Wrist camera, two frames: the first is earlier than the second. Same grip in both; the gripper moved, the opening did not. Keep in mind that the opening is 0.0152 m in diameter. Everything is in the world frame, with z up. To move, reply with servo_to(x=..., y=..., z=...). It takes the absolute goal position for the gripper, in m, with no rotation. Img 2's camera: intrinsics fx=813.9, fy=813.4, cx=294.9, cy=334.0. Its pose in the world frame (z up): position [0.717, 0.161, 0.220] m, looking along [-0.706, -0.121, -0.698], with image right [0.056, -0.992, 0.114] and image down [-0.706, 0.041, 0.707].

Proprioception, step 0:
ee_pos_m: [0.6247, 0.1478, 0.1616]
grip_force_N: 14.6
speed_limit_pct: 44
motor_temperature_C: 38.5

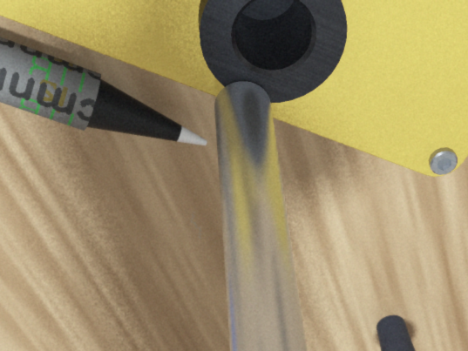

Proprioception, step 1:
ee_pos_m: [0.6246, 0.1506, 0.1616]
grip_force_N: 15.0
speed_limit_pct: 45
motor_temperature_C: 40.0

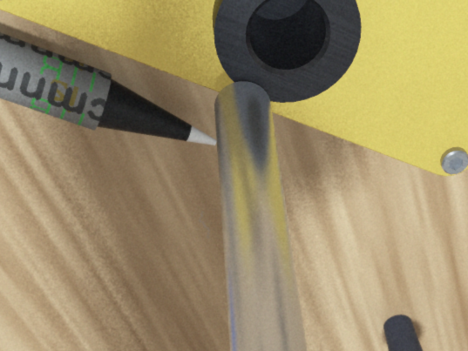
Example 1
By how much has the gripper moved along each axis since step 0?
[-0.0001, 0.0028, 0.0000]
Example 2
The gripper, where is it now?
[0.6246, 0.1506, 0.1616]
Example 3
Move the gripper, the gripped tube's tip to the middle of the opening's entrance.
servo_to(x=0.6398, y=0.1417, z=0.1612)
